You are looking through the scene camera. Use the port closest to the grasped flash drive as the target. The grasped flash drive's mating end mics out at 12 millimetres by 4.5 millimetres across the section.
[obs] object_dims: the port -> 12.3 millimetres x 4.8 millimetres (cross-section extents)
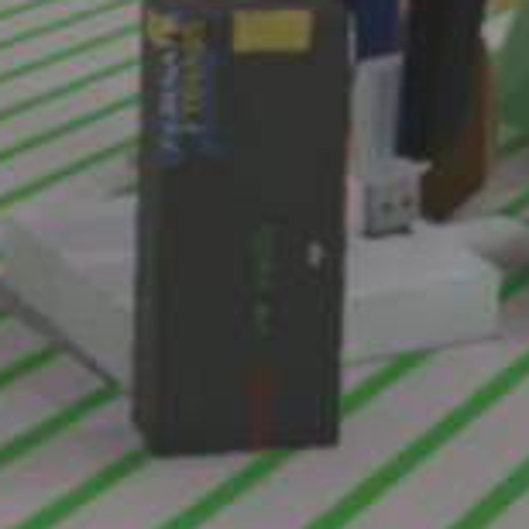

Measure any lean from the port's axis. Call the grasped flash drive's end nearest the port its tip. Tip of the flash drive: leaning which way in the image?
Right
